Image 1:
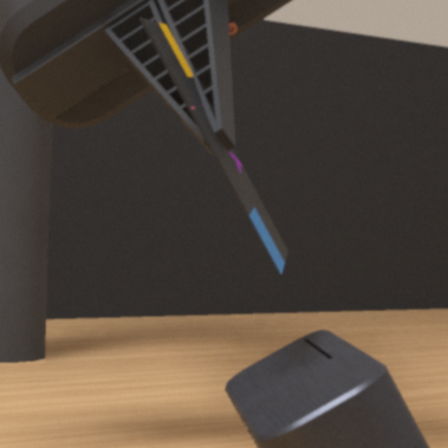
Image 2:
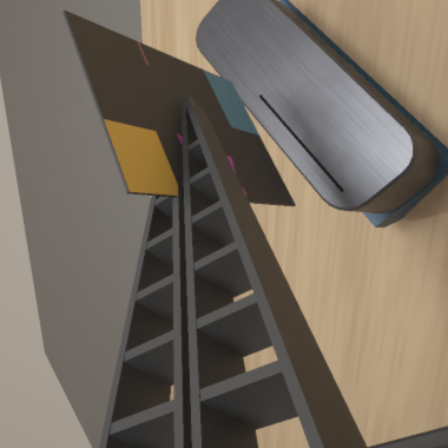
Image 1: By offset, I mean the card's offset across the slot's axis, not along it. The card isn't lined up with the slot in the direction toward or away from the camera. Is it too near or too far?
Too far
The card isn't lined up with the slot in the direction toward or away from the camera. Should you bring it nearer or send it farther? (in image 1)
Nearer
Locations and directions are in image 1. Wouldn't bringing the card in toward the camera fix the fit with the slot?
Yes
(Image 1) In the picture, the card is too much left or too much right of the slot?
Too much right
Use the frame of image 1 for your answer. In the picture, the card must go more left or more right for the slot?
More left
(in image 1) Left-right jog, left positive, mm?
3.6 mm
